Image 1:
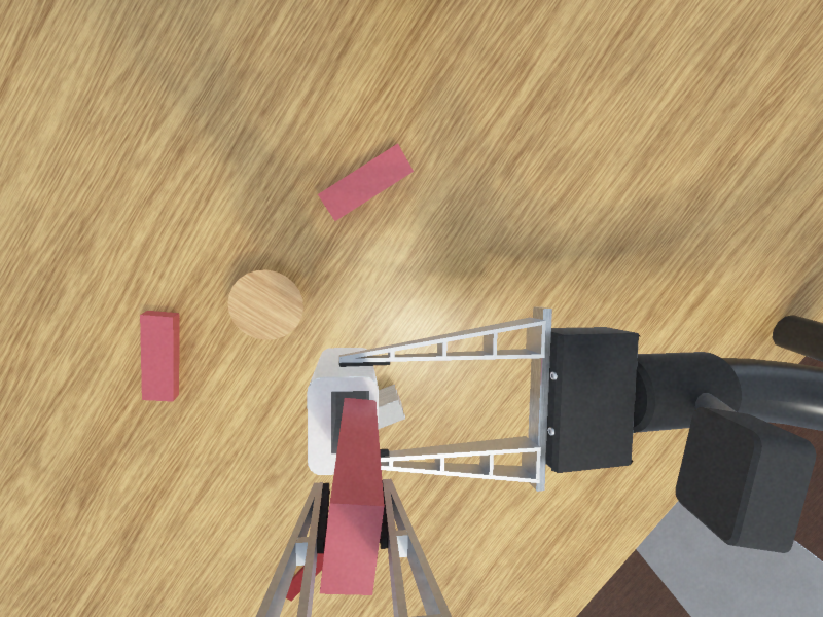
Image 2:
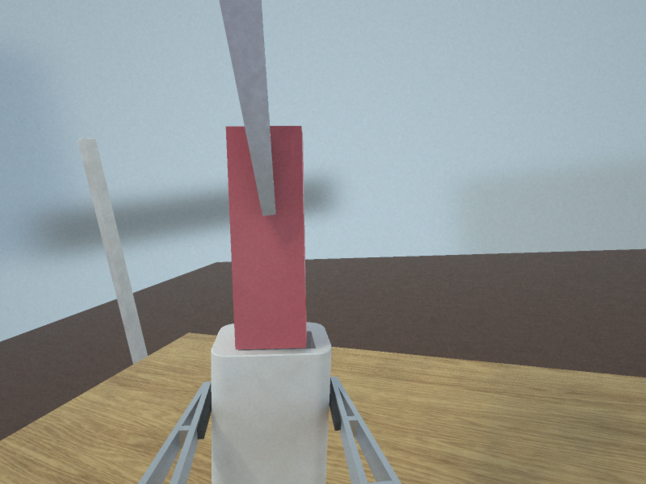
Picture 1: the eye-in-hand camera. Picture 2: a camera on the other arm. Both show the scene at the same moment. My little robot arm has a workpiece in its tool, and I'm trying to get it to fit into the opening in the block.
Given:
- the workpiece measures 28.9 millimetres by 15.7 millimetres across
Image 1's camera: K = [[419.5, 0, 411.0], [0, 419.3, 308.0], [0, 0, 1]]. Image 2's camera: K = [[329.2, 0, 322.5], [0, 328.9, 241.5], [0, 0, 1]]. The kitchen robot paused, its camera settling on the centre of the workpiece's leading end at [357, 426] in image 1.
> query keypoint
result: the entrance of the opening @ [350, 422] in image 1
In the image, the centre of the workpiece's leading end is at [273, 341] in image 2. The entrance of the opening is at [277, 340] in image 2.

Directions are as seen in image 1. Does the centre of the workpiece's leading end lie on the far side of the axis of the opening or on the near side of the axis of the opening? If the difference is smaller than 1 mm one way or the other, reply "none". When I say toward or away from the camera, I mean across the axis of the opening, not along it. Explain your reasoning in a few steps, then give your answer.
Image 1: tip at [357, 426], opening at [350, 422]
Image 2: tip at [273, 341], opening at [277, 340]
Let g be the gap along the axis, d the offset away from image 1's camera, and s the offset to the right in image 1
s ≈ 3.3 mm
In image 1 it looks 2.1 mm out along the axis: 0.34 g + 0.94 d - 0.02 s = 2.1
In image 2 it looks -0.4 mm out along the axis: 0.91 g - 0.01 d - 0.4 s = -0.4
Solving: g = 1.0 mm, d = 1.9 mm
Answer: far side
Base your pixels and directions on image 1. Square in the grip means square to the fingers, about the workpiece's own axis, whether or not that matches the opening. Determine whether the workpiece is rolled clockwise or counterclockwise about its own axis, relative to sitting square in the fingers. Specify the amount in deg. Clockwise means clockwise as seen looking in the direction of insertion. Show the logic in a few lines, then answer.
Across its tip, its midline runs from [341, 425] to [372, 427]
Square in the fingers, that would run from [341, 427] to [372, 426]
So it's rolled about 6° clockwise
Answer: 6° clockwise
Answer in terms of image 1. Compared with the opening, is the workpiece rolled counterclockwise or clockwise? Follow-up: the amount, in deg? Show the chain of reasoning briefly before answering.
Across its tip, its midline runs from [341, 425] to [372, 427]
Matched to the opening, that would run from [341, 427] to [372, 426]
So it's rolled about 6° clockwise
Answer: 6° clockwise
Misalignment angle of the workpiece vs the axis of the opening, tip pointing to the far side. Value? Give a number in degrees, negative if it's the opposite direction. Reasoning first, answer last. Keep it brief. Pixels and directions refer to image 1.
Tip at [357, 426]
50 mm back along its center line: [354, 479]
If it were straight, that would be at [358, 473]
The difference has a component of 6.0 px to the far side
At about 2.51 px/mm, that's 6.0 / 2.51 = 2.4 mm
Its rear end leans asin(2.4 / 50) = 3° that way, so its tip points to the near side
Answer: -3
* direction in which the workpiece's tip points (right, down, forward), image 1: [-0.11, -0.13, 0.99]
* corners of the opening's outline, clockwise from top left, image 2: [242, 332], [311, 330], [315, 348], [238, 350]
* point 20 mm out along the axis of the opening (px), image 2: [278, 296]
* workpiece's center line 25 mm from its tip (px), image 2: [271, 284]
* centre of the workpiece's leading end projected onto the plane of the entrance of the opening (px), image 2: [273, 343]
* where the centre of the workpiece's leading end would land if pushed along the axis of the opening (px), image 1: [357, 425]
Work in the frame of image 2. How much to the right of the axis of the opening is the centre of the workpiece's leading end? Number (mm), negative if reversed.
-1.9
